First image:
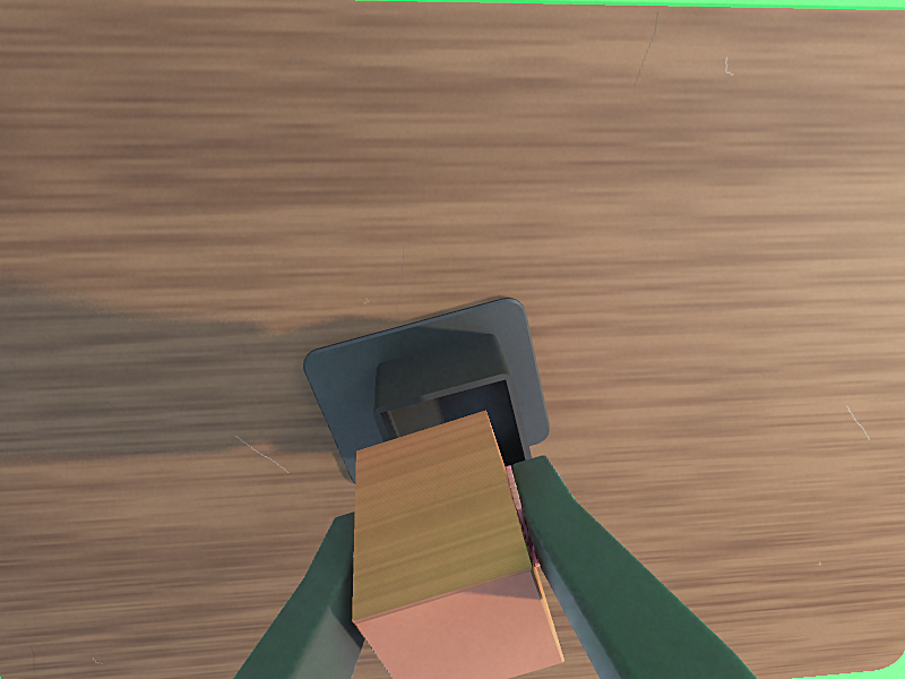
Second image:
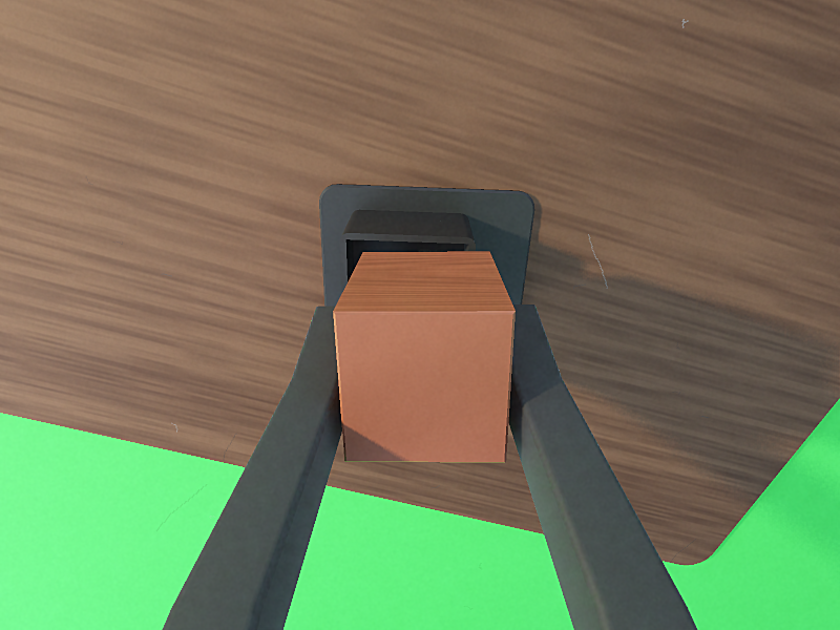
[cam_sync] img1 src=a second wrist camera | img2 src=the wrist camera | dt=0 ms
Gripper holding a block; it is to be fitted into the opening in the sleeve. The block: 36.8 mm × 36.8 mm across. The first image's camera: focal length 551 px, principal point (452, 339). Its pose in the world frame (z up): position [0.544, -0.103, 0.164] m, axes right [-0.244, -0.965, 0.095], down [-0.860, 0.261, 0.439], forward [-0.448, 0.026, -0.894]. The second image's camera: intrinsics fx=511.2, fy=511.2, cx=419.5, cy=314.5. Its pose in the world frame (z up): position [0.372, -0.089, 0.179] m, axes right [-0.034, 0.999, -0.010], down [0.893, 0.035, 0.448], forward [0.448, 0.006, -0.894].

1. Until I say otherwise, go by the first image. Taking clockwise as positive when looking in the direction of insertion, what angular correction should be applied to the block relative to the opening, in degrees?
3°
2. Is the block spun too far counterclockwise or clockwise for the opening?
Counterclockwise
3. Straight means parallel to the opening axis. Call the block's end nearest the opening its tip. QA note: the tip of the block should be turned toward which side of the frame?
Right
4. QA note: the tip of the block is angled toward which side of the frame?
Left
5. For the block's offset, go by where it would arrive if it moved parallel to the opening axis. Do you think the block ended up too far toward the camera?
No
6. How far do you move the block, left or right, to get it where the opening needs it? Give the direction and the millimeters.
6.4 mm right
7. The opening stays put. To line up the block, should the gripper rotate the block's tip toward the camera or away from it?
Rotate the tip 5° away from the camera.
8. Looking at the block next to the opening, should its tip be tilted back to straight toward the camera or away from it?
Its tip should be tilted back away from the camera.
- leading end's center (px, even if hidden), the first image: (440, 475)
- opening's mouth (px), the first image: (458, 446)
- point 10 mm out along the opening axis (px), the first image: (462, 468)
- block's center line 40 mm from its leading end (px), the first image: (460, 603)
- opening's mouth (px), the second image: (406, 297)
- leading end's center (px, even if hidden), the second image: (426, 310)
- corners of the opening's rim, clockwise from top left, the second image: (346, 239), (469, 243), (460, 349), (349, 346)
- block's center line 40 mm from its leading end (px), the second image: (425, 371)
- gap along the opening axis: 10.0 mm
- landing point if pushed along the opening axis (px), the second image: (426, 296)
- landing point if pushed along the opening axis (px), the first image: (438, 453)
